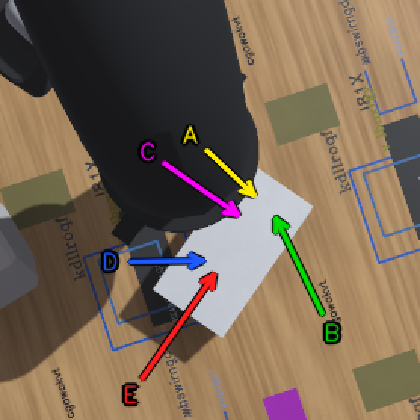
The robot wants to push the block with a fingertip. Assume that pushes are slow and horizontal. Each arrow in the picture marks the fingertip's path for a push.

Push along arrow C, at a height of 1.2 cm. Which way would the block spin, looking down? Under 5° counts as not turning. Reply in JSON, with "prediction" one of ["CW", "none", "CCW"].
{"prediction": "CW"}
